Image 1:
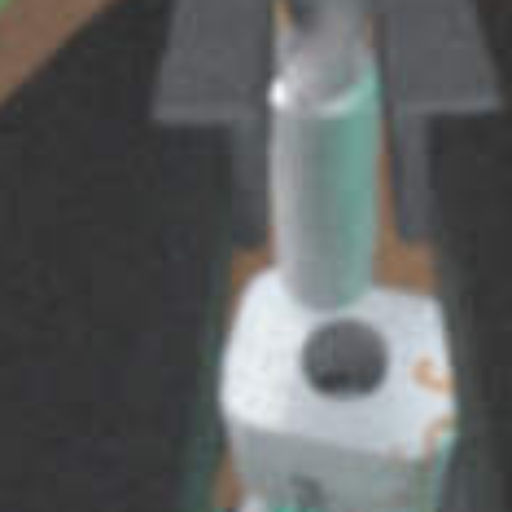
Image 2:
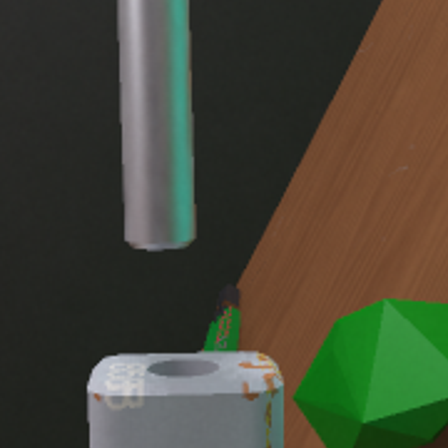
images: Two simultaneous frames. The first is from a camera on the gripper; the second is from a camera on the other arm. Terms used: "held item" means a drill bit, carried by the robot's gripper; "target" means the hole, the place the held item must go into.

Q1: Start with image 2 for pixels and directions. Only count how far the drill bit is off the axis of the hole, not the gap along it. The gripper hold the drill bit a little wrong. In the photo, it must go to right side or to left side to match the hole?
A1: Right side

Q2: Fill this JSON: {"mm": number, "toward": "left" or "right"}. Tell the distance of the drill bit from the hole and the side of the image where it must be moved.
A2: {"mm": 2.8, "toward": "right"}

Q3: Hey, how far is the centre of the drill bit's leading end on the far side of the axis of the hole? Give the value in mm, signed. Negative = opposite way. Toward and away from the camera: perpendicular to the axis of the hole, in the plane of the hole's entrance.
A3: 3.5
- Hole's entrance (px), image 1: [345, 359]
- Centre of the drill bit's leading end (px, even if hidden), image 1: [326, 273]
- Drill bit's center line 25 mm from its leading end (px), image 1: [323, 175]
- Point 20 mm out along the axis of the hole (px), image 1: [344, 297]
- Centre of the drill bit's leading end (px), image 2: [160, 245]
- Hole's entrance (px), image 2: [183, 367]
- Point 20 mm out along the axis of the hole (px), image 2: [179, 225]
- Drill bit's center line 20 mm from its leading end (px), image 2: [156, 103]
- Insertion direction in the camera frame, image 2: [0.03, 1.00, 0.08]
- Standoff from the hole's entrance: 16.8 mm
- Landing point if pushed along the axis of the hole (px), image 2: [163, 362]
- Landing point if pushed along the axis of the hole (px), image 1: [328, 326]

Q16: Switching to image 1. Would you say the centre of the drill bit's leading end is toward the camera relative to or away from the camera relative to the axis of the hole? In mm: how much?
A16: Away, 4.1 mm

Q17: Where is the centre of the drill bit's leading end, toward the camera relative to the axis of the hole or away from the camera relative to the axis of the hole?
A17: Away
